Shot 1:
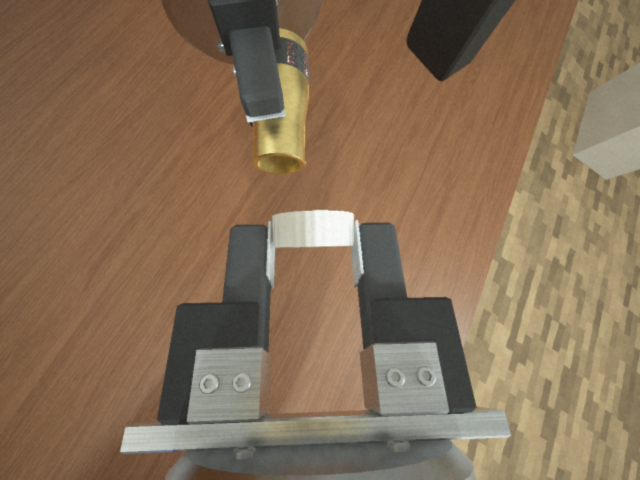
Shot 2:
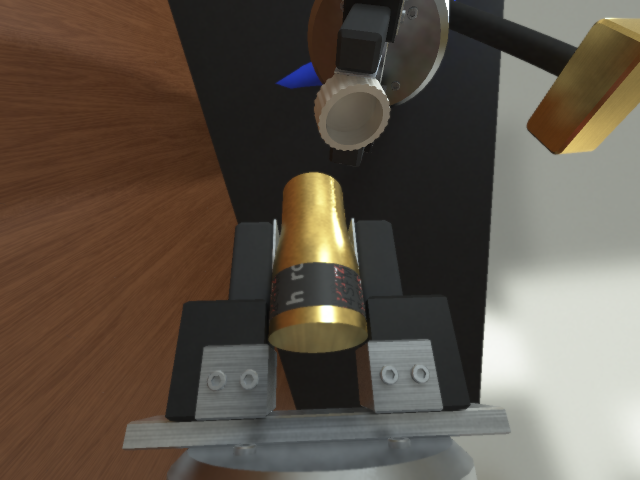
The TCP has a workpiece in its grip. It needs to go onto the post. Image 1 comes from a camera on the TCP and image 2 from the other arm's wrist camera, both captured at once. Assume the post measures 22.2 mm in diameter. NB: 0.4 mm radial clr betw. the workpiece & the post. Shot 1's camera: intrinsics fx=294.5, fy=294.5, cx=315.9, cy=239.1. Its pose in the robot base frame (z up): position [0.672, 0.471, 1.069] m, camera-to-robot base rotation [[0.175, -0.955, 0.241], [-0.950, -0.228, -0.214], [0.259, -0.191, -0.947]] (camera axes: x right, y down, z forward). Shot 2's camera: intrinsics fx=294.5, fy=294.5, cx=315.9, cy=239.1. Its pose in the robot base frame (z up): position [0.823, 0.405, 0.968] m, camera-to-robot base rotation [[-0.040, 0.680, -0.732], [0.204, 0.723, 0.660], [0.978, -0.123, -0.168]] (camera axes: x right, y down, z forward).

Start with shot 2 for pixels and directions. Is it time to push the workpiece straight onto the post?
No. Swing the workpiece's rear end 7.1° right, pivoting on its leading end. Shift the workpiece 19 mm left and 11 mm to the far side. Then push it straight on.
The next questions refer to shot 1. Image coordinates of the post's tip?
(279, 165)
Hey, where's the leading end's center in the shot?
(312, 215)
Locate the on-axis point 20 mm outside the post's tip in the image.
(279, 210)
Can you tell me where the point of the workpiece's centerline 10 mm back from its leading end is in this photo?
(313, 243)
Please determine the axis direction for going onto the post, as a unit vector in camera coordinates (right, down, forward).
[-0.02, -0.99, 0.16]
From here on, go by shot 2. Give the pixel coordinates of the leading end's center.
(354, 120)
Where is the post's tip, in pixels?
(312, 194)
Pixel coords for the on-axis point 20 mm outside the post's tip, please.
(311, 159)
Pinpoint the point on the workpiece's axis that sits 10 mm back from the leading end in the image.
(348, 106)
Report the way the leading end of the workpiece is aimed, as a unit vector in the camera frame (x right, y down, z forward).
[0.16, 0.81, -0.56]
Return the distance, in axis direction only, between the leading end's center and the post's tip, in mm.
27
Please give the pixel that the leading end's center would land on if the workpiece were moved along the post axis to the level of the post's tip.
(363, 165)
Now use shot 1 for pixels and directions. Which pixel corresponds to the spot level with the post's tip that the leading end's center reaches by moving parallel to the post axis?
(311, 146)
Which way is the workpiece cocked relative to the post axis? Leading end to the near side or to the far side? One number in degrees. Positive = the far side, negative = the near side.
-7.3
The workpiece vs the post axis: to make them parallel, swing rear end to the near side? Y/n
Yes
